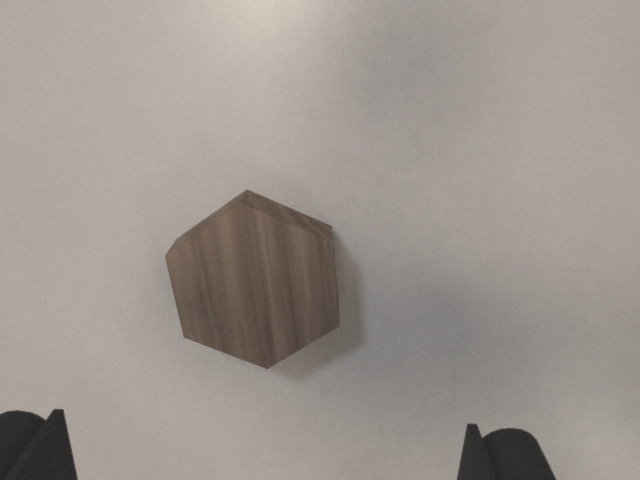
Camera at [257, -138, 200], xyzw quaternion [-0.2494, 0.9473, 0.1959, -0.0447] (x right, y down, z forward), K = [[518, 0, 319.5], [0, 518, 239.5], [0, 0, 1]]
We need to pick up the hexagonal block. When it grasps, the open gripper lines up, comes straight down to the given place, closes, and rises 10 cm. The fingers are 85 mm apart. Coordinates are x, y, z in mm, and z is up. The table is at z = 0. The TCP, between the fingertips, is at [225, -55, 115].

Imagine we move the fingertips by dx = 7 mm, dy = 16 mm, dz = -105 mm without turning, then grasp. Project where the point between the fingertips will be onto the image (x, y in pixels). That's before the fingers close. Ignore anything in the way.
[261, 276]

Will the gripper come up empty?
No.

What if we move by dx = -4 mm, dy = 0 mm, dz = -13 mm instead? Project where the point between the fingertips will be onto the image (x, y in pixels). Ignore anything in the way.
[286, 418]
